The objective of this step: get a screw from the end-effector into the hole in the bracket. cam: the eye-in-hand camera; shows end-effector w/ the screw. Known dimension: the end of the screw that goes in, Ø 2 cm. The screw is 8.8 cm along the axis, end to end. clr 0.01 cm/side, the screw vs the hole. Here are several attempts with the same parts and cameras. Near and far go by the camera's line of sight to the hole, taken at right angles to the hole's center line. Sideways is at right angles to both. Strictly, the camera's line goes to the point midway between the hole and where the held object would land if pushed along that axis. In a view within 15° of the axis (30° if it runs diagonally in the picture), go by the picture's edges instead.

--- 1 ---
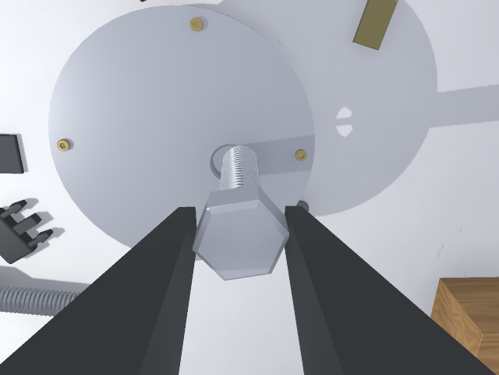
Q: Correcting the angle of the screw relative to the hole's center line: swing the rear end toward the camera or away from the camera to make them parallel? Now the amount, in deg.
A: 0 degrees

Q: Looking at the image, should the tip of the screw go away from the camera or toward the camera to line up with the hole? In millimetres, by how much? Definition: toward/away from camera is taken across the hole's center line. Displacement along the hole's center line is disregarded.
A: Away, 1.6 mm

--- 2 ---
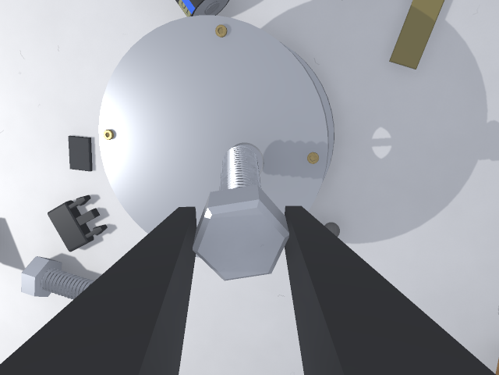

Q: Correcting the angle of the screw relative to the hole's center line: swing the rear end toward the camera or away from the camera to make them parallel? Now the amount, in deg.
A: Away, 9 degrees

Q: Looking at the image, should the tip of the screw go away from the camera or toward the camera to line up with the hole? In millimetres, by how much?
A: Away, 1.0 mm

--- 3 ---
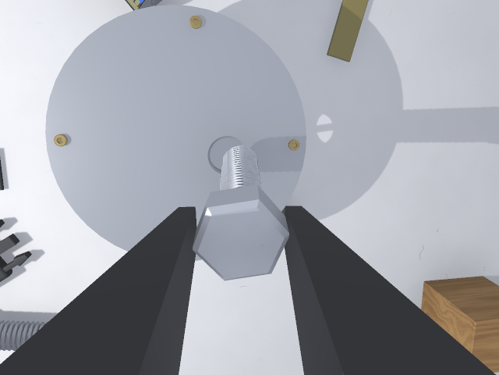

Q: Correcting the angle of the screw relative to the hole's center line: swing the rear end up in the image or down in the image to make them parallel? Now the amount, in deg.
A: Up, 10 degrees

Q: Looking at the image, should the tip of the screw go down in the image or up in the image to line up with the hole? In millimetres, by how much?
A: Up, 2.0 mm

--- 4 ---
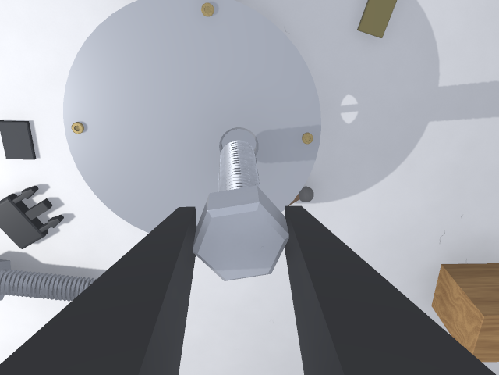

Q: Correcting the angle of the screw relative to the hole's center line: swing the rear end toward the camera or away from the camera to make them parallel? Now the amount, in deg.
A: Toward, 3 degrees

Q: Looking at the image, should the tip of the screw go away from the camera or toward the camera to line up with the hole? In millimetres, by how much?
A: Toward, 2.2 mm

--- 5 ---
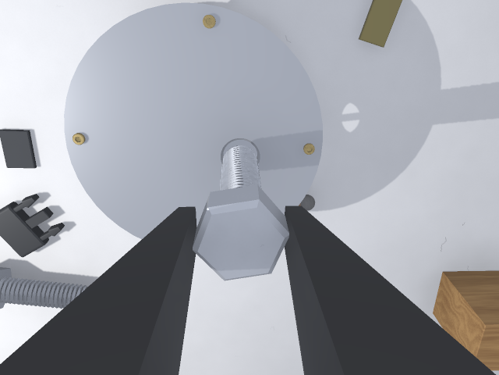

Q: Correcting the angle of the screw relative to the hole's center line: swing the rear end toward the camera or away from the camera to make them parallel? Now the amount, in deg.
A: 0 degrees

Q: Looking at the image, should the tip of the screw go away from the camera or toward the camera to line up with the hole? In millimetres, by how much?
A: 0.0 mm

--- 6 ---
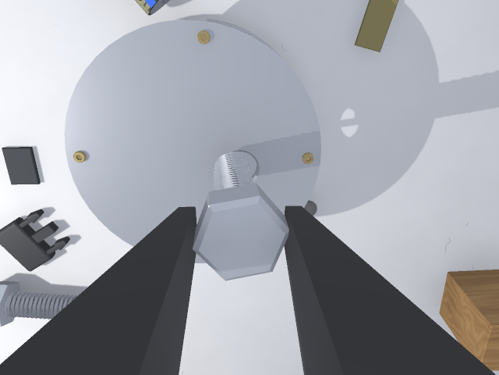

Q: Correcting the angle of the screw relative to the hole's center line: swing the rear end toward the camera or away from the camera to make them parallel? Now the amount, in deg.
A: Away, 4 degrees

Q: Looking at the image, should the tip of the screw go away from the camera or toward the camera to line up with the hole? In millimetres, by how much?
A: Away, 2.6 mm
